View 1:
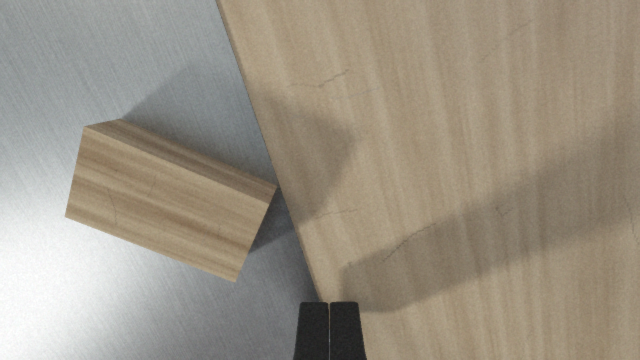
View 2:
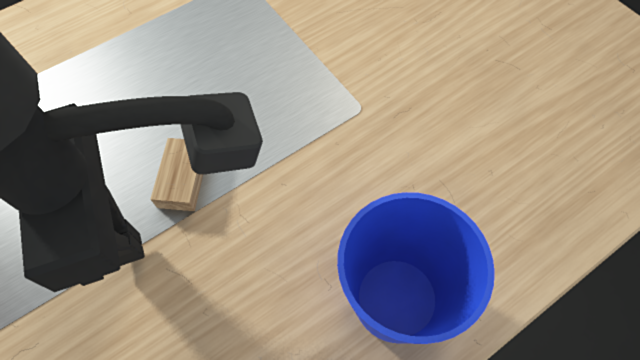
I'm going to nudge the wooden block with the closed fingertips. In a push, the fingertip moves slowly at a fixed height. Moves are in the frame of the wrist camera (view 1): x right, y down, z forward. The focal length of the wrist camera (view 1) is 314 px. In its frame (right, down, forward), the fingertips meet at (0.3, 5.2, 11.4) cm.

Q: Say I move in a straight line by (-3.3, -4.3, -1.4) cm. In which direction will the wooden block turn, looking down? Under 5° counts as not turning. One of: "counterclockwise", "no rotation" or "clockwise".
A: counterclockwise
